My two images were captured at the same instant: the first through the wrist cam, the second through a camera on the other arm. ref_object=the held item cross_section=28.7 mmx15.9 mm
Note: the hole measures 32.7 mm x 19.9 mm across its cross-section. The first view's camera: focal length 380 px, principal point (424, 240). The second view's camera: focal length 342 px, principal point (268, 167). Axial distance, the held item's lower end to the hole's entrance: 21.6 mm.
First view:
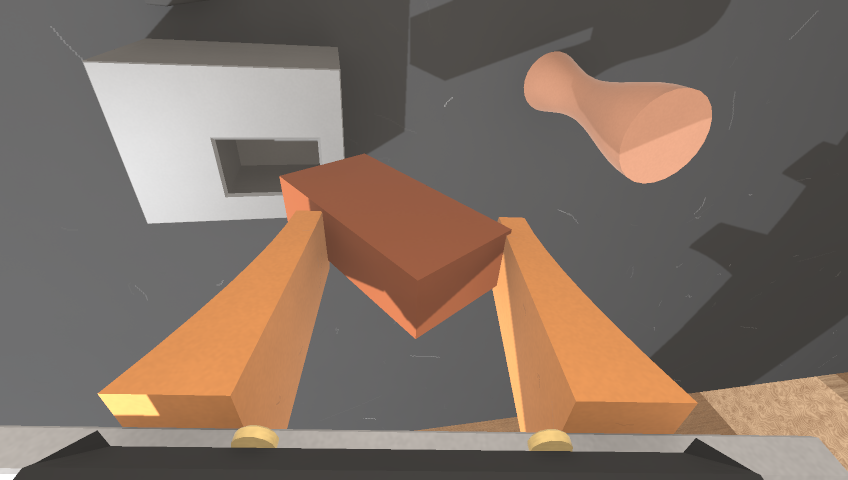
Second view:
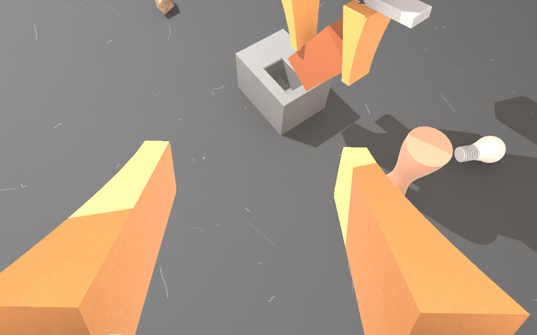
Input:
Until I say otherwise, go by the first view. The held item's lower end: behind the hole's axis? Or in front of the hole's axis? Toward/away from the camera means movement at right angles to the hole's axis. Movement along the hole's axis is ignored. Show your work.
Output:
The first view: tip at (327, 187), hole at (271, 167)
The second view: tip at (304, 70), hole at (285, 75)
Let g be the gap along the axis, d the offset away from the first view's camera, and s the offset to the right in the first view
s ≈ 18.2 mm
In the first view it looks 0.6 mm out along the axis: 0.43 g + 0.89 d - 0.13 s = 0.6
In the second view it looks 4.9 mm out along the axis: 0.66 g - 0.36 d - 0.66 s = 4.9
Solving: g = 21.7 mm, d = -7.2 mm
Final answer: in front
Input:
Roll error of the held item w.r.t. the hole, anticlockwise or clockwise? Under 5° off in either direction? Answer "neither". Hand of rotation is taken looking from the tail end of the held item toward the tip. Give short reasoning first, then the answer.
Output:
Across its tip, its midline runs from (283, 201) to (365, 176)
Matched to the hole, that would run from (283, 200) to (365, 177)
So it's rolled about 1° anticlockwise
Final answer: neither
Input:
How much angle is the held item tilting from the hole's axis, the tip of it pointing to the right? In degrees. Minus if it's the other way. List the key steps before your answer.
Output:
Tip at (327, 187)
50 mm back along its center line: (438, 263)
If it were straight, that would be at (327, 297)
The difference has a component of 107.1 px to the right
At about 4.42 px/mm, that's 107.1 / 4.42 = 24.2 mm
Its tail end leans asin(24.2 / 50) = 29° that way, so its tip points to the left
Final answer: -29
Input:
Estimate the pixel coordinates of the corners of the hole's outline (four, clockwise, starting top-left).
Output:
(214, 140), (317, 140), (322, 191), (227, 194)
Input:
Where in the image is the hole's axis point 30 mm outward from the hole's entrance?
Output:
(259, 210)
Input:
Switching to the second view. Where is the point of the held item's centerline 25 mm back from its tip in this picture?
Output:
(320, 60)
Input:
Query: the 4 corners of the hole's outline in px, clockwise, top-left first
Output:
(264, 68), (282, 58), (306, 82), (287, 92)
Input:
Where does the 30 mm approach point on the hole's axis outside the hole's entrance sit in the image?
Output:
(287, 48)
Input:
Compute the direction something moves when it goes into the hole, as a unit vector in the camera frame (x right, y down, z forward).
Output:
[-0.03, 0.44, 0.90]
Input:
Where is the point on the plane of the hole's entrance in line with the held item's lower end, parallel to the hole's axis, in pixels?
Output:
(301, 88)
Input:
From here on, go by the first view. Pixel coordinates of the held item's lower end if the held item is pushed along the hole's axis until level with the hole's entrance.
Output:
(327, 160)
